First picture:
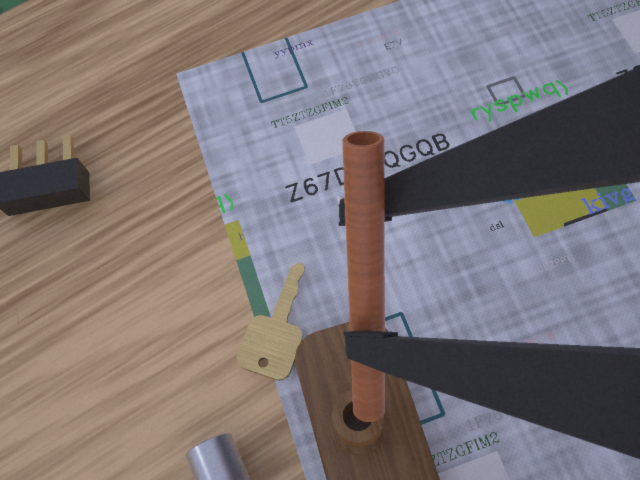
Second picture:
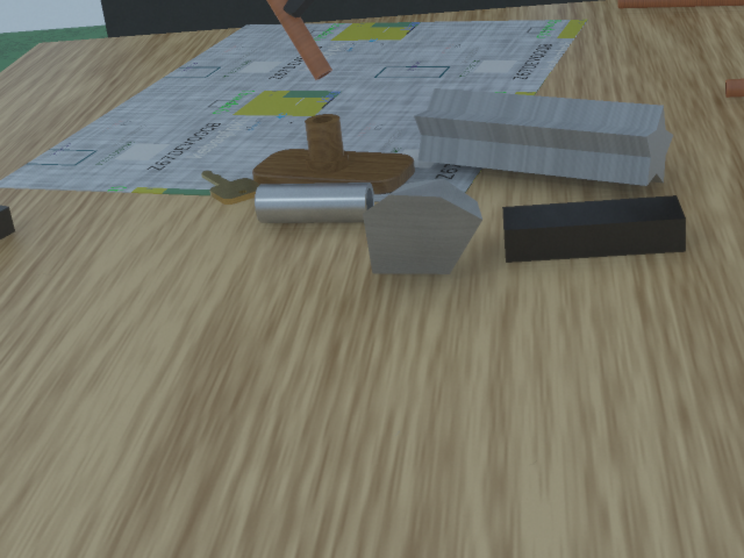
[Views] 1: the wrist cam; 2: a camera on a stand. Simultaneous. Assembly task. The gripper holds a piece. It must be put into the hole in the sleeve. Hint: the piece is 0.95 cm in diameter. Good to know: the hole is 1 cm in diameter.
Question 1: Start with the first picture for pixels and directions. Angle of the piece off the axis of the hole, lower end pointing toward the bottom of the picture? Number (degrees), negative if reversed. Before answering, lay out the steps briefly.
Lower end at (368, 409)
50 mm back along its center line: (366, 273)
If it were straight, that would be at (368, 377)
The difference has a component of 113.1 px toward the top of the picture
At about 4.01 px/mm, that's 113.1 / 4.01 = 28.2 mm
Its tail end leans asin(28.2 / 50) = 34° that way, so its lower end points toward the bottom of the picture
Final answer: 34

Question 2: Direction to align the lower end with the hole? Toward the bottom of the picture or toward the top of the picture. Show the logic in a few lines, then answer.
Lower end at (368, 409), hole at (357, 415)
Gap along the axis ≈ 21.2 mm
Pushed straight in, it lands at (369, 419)
Its miss has a component of 4.0 px toward the bottom of the picture
Scale that way ≈ 3.13 px/mm
Offset = 4.0 / 3.13 = 1.3 mm
Final answer: up
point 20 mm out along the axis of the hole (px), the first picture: (356, 406)
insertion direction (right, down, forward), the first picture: [0.07, 0.39, 0.92]
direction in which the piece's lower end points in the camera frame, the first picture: [0.06, 0.84, 0.54]
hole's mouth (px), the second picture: (322, 119)
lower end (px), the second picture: (323, 75)
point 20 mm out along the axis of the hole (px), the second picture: (317, 79)
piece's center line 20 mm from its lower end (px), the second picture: (302, 39)
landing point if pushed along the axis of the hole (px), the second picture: (329, 117)

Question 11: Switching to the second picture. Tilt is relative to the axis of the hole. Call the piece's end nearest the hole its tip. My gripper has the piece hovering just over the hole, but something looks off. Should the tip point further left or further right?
Further left.

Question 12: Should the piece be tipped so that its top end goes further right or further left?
right
